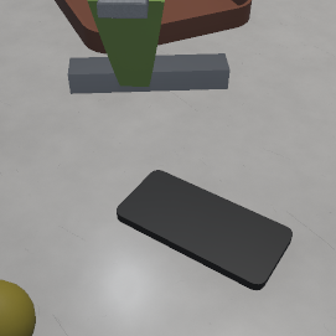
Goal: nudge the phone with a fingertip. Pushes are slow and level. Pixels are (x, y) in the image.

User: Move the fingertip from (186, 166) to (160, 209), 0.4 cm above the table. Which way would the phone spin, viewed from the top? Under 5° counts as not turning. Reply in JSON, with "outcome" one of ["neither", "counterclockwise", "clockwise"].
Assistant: {"outcome": "counterclockwise"}
